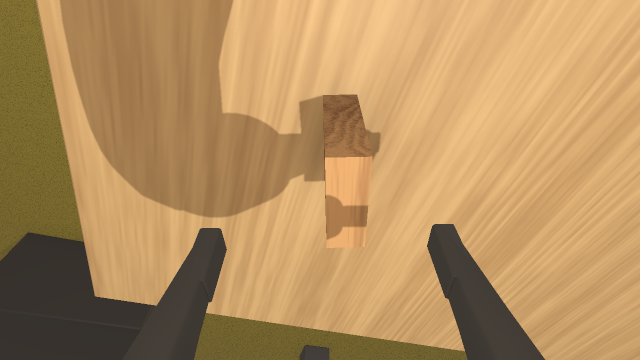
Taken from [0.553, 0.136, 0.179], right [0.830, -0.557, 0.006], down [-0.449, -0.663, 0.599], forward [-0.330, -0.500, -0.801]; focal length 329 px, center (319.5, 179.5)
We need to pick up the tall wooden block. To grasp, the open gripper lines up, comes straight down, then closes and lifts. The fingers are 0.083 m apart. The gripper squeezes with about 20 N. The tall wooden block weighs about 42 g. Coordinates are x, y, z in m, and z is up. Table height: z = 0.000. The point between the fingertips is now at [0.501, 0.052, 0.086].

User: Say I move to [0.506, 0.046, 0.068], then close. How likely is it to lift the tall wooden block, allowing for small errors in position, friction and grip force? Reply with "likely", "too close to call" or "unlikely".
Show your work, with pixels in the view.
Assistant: Open fingertips: [252, 212] and [434, 209]
Their height above the table: 0.068 m
Way in: clear.
Between the pads: nothing. They close 0.003 m short of it.
Answer: unlikely
